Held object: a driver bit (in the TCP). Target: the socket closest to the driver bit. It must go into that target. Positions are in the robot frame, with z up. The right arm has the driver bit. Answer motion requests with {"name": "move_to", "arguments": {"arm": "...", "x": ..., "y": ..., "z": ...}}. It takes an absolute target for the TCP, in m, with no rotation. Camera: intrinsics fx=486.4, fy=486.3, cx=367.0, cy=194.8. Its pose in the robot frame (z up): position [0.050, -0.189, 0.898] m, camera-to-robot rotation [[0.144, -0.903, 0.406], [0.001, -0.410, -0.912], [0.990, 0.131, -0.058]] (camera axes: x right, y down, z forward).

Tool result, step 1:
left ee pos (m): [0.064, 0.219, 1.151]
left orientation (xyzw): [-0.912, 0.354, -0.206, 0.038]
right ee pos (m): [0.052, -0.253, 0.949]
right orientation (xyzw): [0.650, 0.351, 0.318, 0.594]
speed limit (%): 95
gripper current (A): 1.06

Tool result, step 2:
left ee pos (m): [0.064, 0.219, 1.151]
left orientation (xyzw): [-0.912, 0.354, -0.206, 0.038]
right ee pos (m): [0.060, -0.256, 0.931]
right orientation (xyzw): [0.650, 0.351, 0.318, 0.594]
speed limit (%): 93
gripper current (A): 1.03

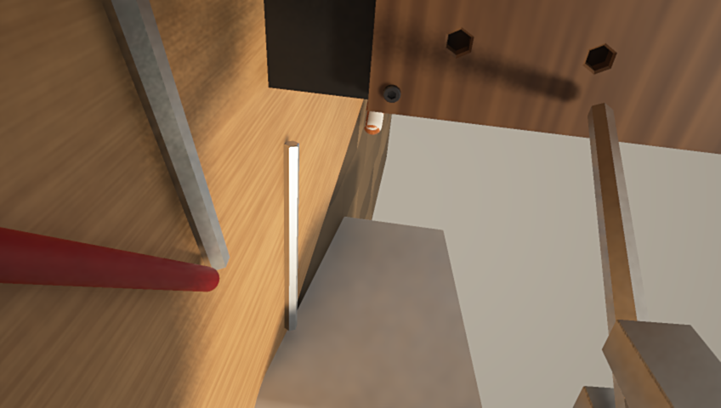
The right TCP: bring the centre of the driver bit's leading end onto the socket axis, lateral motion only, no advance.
{"name": "move_to", "arguments": {"arm": "right", "x": 0.065, "y": -0.248, "z": 0.929}}

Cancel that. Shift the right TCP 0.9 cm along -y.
{"name": "move_to", "arguments": {"arm": "right", "x": 0.060, "y": -0.265, "z": 0.931}}
